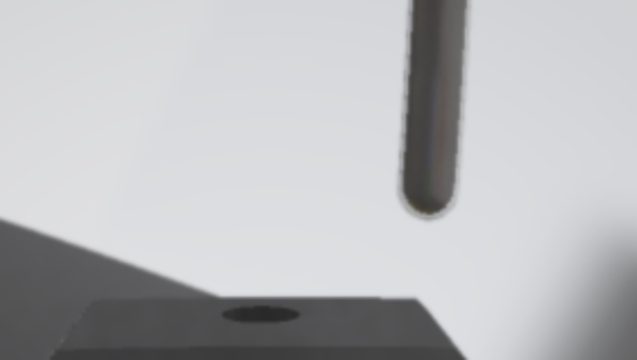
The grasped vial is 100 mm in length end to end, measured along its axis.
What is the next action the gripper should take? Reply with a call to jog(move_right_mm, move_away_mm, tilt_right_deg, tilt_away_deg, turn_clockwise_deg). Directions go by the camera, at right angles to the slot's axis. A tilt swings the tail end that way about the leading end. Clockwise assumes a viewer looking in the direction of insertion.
jog(-21.7, -21.4, -2, 1, 0)

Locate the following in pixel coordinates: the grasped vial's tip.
(425, 219)

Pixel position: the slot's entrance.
(260, 314)

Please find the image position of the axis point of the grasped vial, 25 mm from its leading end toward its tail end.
(437, 46)

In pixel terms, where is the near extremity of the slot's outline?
(257, 323)

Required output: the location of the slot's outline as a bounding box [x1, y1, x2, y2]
[221, 306, 300, 323]

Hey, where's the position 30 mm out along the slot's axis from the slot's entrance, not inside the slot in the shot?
(260, 72)

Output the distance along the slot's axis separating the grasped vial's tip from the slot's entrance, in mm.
9.9 mm
